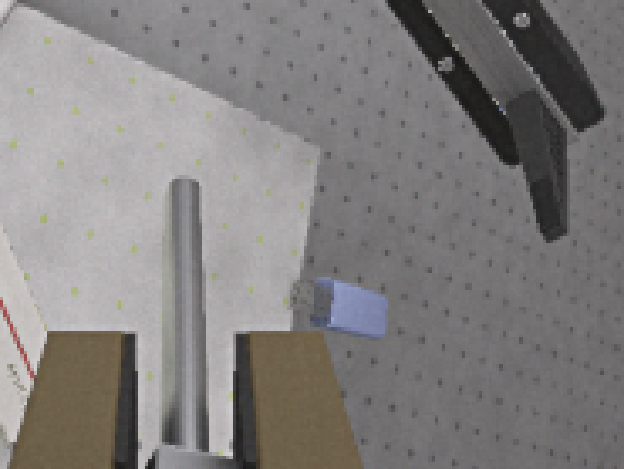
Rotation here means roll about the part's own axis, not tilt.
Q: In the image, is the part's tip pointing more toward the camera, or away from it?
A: Away

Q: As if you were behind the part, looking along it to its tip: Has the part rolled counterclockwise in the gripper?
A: No
